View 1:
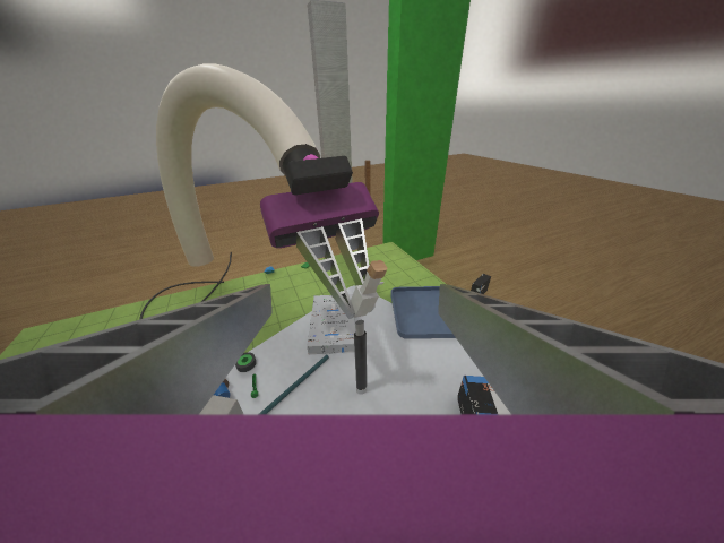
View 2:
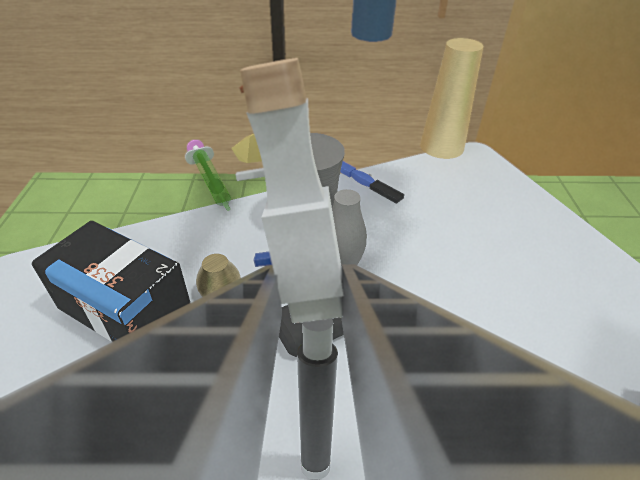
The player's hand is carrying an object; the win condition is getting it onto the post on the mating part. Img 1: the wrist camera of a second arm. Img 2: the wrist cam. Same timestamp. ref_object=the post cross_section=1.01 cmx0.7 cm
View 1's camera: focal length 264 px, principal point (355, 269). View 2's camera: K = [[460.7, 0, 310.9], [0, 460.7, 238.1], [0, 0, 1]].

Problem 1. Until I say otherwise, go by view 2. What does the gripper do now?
Swing the object's upper end 10 deg right and 18 deg toward the camera, pivoting on its lower end. Shift the object 3.7 mm away from the camera. Then slide it straight on.

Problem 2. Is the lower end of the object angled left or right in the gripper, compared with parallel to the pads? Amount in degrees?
10 deg right
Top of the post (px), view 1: (359, 322)
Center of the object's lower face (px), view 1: (358, 311)
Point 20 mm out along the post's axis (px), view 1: (359, 308)
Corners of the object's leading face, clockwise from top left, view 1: (349, 308), (362, 306), (366, 315), (353, 318)
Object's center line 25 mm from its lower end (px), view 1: (364, 297)
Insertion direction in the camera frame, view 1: [0.03, 0.85, 0.53]
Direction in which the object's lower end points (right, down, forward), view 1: [-0.25, 0.68, 0.68]
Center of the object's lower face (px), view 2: (317, 309)
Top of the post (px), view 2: (317, 322)
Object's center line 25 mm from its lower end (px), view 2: (303, 235)
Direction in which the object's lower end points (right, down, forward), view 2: [0.17, 0.90, 0.41]
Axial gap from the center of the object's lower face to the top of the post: 11.7 mm
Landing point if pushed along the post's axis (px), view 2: (317, 331)
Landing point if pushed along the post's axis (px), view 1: (358, 320)

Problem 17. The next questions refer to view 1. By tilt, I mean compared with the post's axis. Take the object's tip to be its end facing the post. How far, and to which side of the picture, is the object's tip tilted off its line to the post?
16° to the left

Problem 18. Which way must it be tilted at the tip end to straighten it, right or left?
right
